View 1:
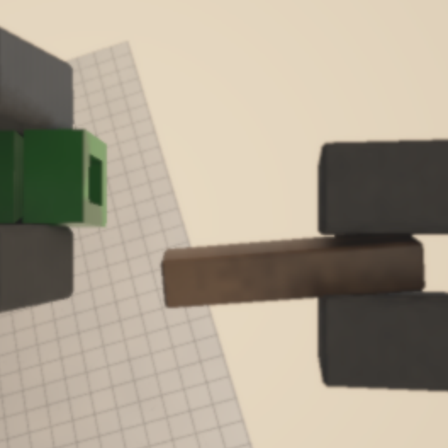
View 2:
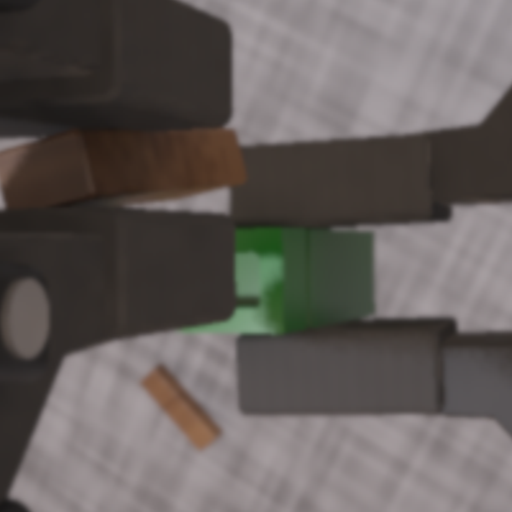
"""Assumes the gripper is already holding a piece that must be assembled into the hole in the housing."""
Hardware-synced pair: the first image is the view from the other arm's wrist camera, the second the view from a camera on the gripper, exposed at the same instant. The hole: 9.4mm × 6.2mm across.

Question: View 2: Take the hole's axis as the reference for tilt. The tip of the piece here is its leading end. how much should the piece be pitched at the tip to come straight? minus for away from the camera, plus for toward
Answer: -2°
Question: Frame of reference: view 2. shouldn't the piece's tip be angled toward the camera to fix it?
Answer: no
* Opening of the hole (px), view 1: [96, 181]
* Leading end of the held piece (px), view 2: [204, 164]
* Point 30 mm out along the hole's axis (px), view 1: [333, 178]
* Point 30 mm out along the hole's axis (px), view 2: [88, 291]
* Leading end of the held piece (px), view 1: [164, 277]
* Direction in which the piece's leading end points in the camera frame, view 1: [-0.98, 0.08, 0.15]
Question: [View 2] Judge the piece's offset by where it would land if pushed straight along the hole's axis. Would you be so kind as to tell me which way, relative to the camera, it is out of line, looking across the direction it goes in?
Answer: Toward the camera
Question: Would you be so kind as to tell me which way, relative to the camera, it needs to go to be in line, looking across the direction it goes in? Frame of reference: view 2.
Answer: Away from the camera
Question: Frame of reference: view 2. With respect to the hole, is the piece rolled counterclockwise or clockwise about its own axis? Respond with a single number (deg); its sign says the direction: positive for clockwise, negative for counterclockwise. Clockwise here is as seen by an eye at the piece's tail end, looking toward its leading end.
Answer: -11
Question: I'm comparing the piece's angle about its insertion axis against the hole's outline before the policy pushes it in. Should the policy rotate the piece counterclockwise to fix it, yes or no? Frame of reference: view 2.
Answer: No.
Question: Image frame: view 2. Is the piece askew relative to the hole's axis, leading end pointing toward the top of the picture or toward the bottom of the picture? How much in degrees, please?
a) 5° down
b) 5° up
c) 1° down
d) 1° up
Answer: b
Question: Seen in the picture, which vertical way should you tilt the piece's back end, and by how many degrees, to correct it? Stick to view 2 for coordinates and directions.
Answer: Up, 5°
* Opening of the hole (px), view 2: [221, 280]
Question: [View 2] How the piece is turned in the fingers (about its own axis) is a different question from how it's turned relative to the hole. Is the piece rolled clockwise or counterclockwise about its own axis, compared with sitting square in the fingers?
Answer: Counterclockwise
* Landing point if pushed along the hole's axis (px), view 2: [239, 168]
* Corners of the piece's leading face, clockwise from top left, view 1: [164, 248], [168, 292], [164, 310], [159, 261]
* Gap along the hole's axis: 9.3 mm
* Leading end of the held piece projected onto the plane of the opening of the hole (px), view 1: [91, 277]
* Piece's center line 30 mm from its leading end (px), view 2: [42, 175]
